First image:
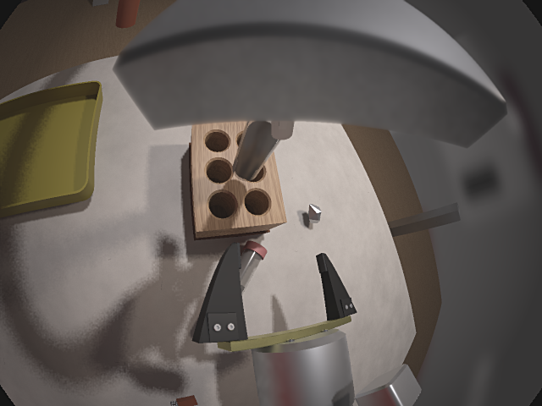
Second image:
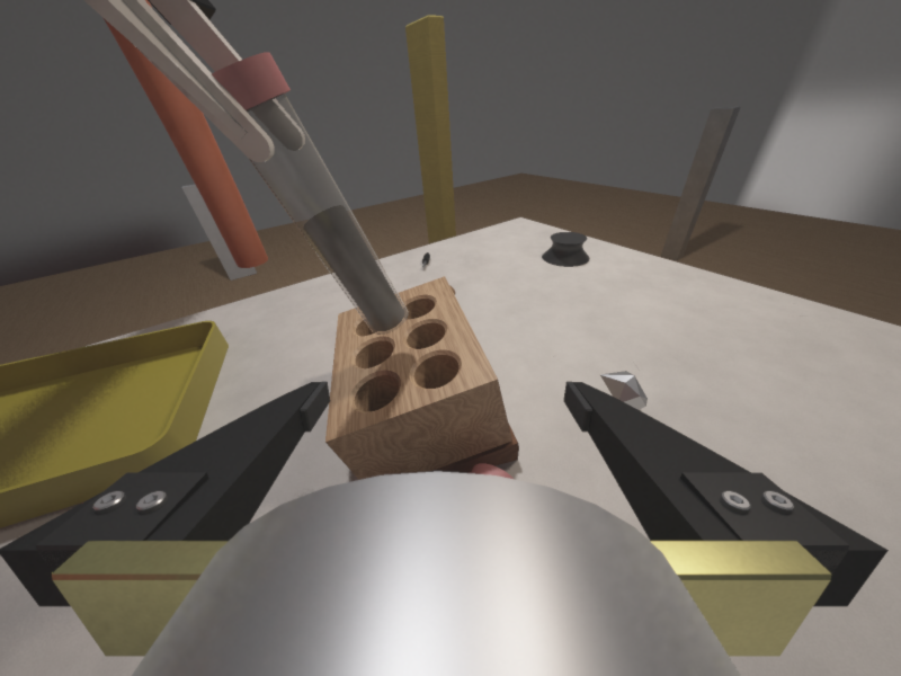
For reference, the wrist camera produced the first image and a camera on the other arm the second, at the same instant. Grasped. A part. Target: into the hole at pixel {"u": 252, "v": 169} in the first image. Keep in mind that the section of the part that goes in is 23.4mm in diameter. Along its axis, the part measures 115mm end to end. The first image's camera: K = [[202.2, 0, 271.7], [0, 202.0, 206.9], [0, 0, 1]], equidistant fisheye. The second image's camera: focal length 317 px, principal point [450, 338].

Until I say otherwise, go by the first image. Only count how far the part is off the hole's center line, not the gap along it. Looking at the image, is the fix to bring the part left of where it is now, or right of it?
The fix is to bring it right.
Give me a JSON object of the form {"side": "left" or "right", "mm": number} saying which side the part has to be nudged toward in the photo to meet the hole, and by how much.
{"side": "right", "mm": 13}
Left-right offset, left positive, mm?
13 mm
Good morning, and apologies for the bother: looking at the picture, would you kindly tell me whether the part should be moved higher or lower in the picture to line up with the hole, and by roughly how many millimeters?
Higher, by 12 mm
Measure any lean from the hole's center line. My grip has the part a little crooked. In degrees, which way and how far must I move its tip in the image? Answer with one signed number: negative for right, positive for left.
5°
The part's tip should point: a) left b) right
a
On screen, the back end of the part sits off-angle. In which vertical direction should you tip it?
Up
